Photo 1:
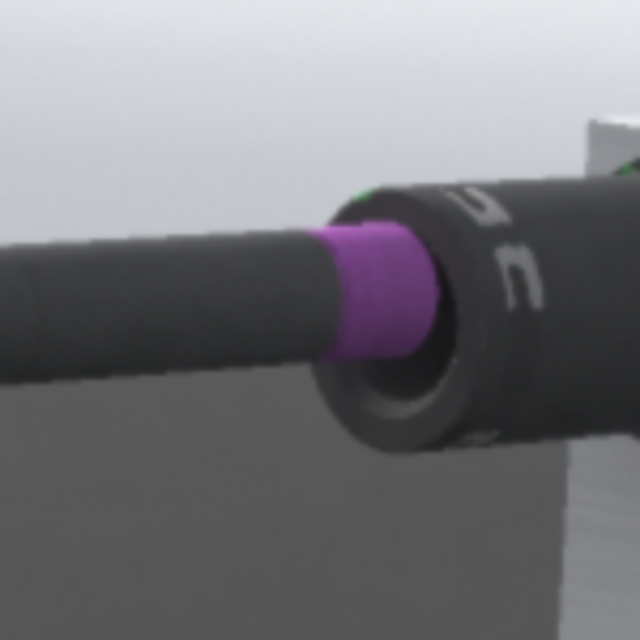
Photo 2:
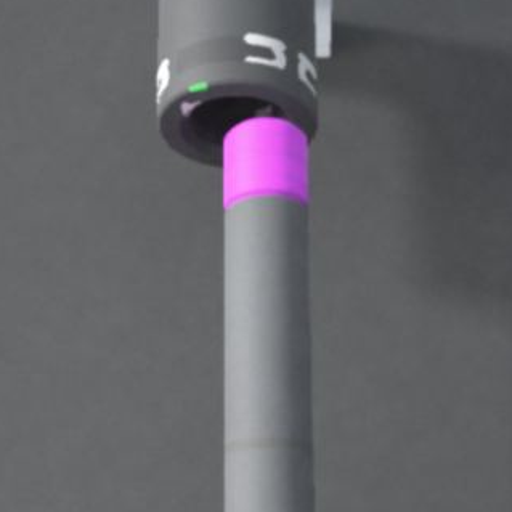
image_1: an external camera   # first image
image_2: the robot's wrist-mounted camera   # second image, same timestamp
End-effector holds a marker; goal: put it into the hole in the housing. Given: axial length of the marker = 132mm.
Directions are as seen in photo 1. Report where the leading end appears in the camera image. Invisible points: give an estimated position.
(397, 290)
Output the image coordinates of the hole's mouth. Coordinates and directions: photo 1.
(390, 320)
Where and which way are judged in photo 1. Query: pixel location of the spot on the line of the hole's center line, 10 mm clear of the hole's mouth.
(315, 325)
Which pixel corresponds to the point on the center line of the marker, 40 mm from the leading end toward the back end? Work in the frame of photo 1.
(83, 310)
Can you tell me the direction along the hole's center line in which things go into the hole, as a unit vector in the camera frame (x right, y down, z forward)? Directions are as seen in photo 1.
[0.73, -0.06, 0.68]
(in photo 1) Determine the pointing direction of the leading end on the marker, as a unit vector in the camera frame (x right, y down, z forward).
[0.73, -0.06, 0.68]
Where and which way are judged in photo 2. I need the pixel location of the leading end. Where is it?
(265, 137)
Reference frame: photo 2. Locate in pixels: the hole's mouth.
(237, 129)
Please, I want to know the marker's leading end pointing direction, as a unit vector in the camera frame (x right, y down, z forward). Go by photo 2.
[-0.01, -0.98, 0.20]
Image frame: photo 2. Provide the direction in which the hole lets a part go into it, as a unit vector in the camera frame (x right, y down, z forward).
[-0.01, -0.98, 0.20]
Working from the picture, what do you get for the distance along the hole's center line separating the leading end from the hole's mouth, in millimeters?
4 mm
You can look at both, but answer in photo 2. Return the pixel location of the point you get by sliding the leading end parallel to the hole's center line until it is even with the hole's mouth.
(265, 115)
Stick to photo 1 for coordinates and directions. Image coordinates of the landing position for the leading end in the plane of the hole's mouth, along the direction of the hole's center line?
(425, 288)
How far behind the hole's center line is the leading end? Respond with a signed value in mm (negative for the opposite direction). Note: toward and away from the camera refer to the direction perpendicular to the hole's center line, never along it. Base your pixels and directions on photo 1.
-5
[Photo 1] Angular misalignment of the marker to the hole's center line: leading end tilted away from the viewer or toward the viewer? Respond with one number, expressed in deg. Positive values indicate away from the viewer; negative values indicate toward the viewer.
0
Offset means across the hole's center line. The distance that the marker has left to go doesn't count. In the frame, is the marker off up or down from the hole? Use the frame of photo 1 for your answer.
up
